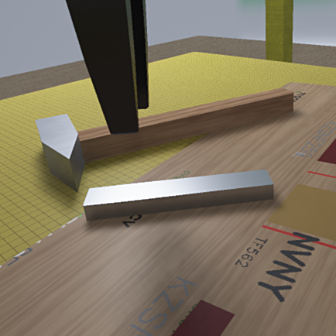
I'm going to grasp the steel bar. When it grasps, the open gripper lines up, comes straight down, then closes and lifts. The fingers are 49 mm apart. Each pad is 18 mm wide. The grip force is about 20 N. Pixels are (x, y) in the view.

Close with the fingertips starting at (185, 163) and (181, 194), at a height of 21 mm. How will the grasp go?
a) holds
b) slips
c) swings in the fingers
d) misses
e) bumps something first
d
